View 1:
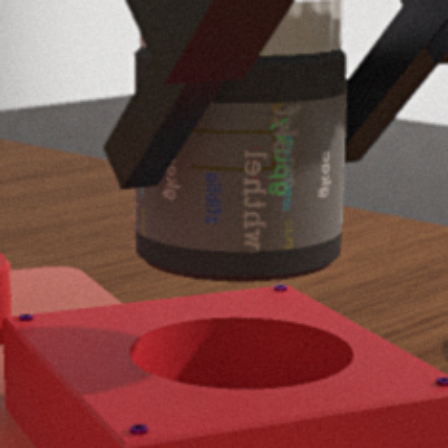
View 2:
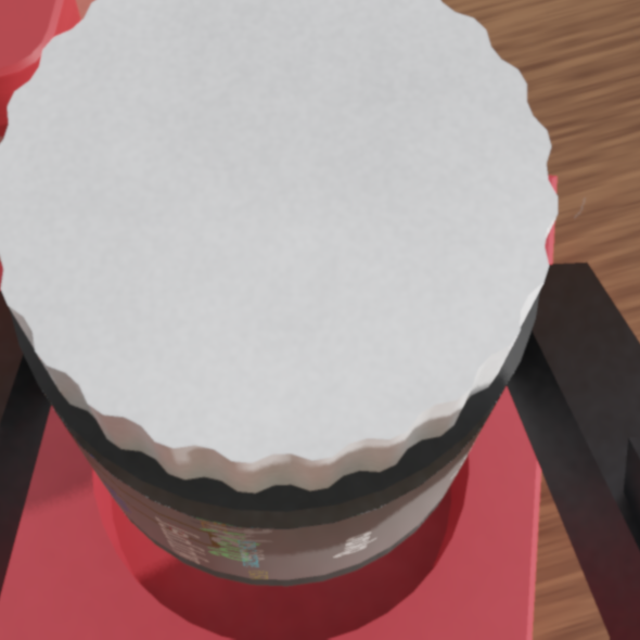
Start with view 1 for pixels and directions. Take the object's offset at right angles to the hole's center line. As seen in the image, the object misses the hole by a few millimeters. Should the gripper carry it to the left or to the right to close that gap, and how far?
To the right, 1.3 mm

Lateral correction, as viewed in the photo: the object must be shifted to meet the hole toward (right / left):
Right

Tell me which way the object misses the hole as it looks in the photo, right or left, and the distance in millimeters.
Left, 1.3 millimeters

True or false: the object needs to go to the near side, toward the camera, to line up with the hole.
True
